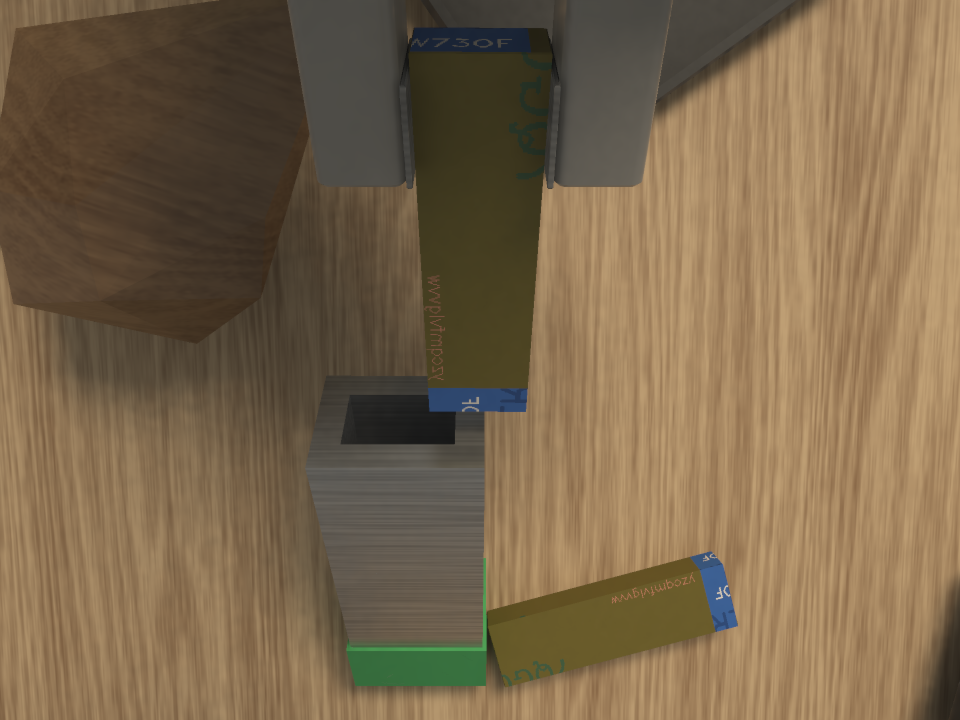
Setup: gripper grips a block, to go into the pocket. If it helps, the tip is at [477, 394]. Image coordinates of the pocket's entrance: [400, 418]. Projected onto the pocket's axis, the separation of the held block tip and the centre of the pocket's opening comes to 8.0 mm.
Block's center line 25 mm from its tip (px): [478, 295]
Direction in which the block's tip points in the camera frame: [-0.01, 0.74, 0.68]
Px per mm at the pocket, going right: 4.8
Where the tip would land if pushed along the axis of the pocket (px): [477, 421]
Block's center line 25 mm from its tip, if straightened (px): [477, 294]
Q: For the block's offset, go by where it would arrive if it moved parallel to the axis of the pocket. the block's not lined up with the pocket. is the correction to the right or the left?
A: to the left
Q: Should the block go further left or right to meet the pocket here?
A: left
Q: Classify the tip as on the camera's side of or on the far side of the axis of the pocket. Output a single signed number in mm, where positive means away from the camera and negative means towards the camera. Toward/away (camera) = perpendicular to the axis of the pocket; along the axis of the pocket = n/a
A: -2.0
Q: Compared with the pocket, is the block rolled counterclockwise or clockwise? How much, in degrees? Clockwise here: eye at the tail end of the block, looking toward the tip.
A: 0°
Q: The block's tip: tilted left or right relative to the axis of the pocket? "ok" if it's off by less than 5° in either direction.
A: ok
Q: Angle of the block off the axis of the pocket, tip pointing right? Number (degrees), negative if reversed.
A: 0
